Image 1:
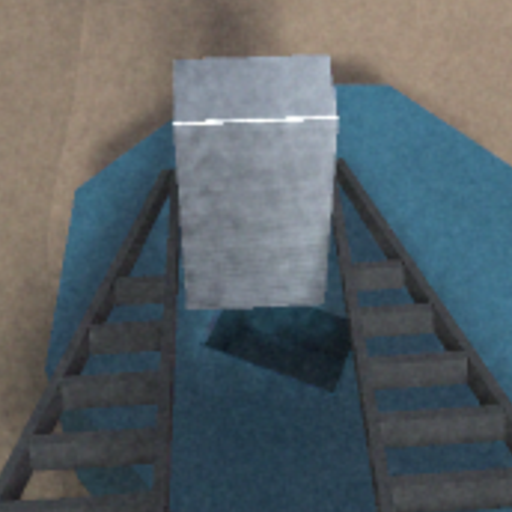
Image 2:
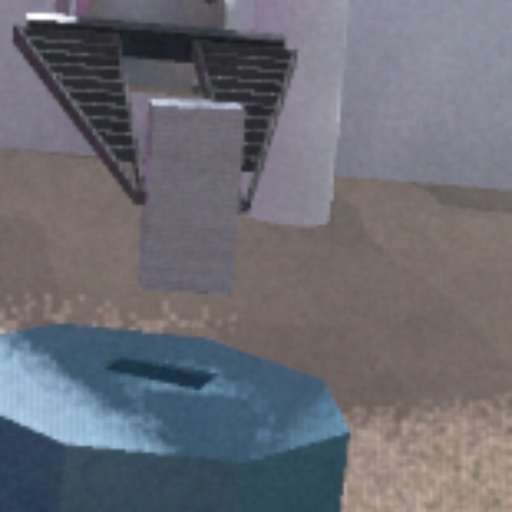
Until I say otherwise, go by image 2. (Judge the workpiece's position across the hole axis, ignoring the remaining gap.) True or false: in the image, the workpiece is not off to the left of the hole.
True

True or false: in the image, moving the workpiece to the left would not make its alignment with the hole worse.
True

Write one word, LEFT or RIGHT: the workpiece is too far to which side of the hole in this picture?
RIGHT

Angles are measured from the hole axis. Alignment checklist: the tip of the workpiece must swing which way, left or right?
left

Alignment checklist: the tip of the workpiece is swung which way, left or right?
right

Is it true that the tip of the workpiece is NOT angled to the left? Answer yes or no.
yes

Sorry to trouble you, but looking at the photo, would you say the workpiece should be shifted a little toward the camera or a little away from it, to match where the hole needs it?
toward

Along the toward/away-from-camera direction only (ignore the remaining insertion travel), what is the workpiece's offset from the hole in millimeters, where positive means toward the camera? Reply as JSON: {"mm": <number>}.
{"mm": -3.4}

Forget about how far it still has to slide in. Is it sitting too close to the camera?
No
